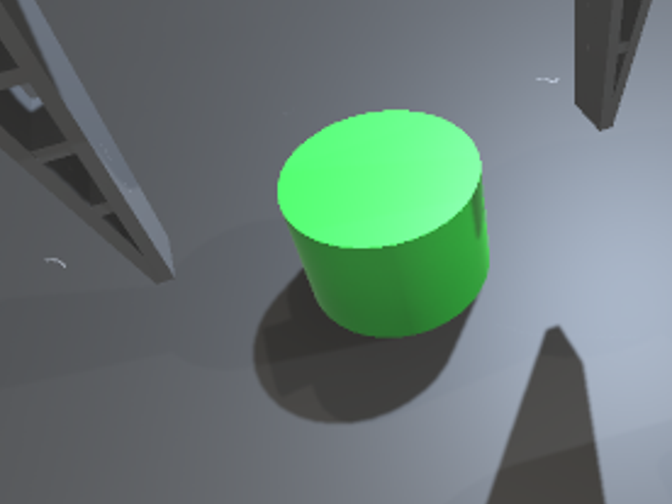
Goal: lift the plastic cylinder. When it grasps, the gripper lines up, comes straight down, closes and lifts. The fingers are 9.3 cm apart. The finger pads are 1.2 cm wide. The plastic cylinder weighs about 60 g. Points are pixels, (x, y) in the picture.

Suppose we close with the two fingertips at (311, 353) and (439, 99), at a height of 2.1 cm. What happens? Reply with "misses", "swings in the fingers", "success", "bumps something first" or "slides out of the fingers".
success
